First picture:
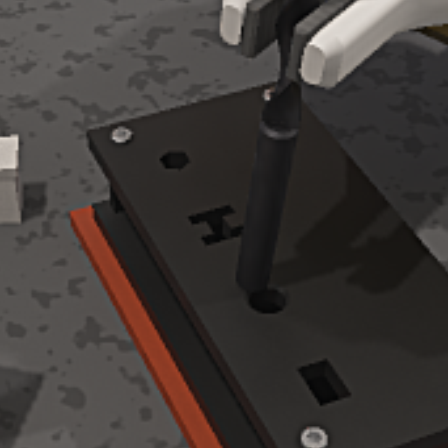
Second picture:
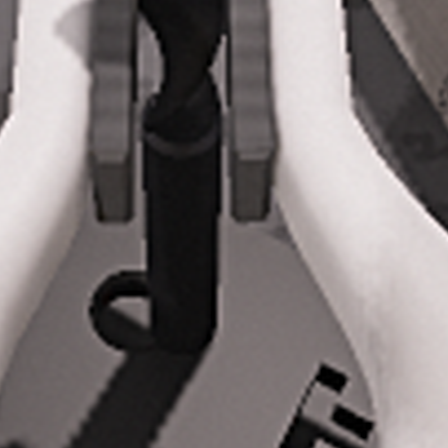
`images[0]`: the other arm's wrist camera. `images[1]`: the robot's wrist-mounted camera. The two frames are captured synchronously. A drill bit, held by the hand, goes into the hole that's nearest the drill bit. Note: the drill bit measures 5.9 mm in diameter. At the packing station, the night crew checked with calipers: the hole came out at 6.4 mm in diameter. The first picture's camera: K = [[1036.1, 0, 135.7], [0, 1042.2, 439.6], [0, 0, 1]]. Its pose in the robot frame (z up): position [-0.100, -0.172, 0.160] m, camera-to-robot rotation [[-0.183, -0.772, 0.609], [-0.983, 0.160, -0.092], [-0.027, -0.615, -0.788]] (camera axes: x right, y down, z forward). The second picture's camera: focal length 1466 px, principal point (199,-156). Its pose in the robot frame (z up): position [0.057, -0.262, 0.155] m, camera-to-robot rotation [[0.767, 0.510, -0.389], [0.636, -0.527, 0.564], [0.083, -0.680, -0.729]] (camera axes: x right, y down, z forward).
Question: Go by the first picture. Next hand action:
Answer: Swing the drill bit's upper end 4° to the left and 2° further from the camera, pivoting on its leading end. Move the drill bit 3.0 mm to the right and 3.5 mm nearer to the camera. Then guide it straight in.
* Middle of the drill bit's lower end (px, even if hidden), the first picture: (251,281)
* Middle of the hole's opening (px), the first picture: (267,298)
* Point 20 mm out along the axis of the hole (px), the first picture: (276,205)
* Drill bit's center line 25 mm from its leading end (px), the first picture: (272,167)
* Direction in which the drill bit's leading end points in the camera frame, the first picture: [-0.03, 0.58, 0.82]
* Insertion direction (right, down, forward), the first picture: [0.03, 0.62, 0.79]
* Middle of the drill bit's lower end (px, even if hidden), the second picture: (183,325)
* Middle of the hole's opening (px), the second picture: (133,310)
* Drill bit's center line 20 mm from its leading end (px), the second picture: (182,211)
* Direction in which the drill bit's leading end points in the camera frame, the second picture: [-0.01, 0.68, 0.73]
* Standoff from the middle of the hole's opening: 0.3 mm
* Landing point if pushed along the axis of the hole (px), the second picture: (182,327)
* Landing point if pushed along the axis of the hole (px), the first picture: (251,282)
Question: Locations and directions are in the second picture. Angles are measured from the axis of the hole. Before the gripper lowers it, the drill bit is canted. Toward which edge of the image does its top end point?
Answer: Left
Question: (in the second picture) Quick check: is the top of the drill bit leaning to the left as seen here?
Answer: Yes.
